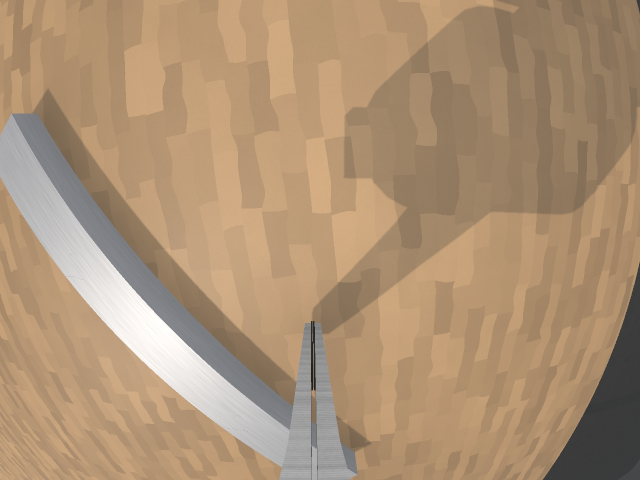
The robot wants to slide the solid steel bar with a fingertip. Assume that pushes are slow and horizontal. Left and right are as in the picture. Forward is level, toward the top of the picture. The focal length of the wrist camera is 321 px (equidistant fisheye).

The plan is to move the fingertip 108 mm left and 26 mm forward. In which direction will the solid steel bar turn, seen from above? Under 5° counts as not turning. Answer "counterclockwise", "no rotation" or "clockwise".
counterclockwise

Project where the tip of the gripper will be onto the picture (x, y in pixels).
(77, 272)

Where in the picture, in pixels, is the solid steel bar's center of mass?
(170, 341)

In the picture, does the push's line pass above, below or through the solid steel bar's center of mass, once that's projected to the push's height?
Above it
